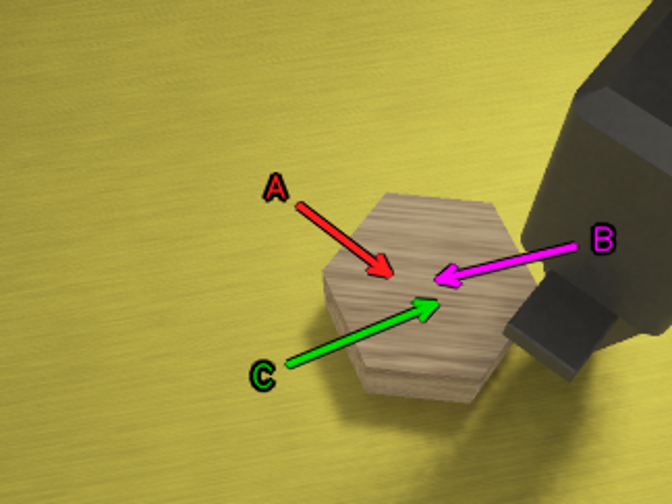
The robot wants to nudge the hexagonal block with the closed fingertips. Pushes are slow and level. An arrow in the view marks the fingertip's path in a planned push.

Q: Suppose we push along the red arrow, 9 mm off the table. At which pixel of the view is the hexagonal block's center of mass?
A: [428, 298]

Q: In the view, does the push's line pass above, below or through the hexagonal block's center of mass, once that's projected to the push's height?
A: Through it

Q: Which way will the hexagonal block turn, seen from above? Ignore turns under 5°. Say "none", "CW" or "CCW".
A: none
